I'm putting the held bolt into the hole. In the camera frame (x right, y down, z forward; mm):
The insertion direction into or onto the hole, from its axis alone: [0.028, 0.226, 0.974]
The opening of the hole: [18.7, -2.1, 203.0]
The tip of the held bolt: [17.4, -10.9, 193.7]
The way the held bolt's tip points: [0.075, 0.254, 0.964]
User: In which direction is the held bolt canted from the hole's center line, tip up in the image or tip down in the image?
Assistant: down
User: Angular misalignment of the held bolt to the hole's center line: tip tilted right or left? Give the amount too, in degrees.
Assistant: 3 degrees right
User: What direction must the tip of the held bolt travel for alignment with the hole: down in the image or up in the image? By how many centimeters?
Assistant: 0.65 cm down
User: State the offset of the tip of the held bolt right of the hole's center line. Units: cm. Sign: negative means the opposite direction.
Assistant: -0.10
